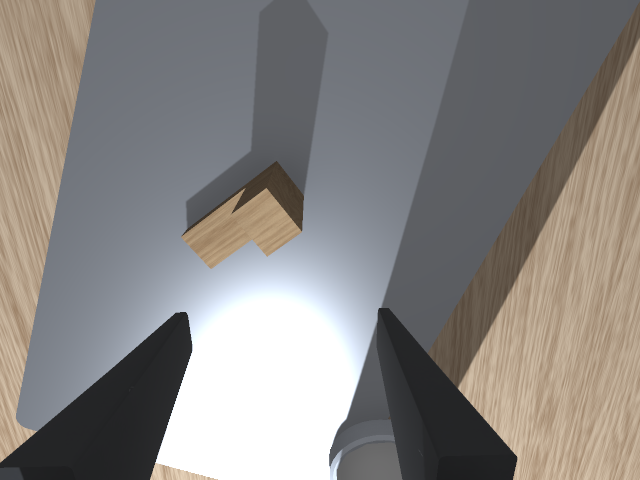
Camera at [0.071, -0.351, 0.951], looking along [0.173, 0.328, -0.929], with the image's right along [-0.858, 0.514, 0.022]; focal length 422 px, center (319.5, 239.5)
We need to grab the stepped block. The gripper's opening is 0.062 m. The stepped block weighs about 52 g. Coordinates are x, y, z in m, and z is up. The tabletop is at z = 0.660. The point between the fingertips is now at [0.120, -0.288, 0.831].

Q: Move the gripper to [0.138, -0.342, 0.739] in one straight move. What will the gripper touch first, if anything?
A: Nothing

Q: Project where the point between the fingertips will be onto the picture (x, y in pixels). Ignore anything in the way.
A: [204, 161]
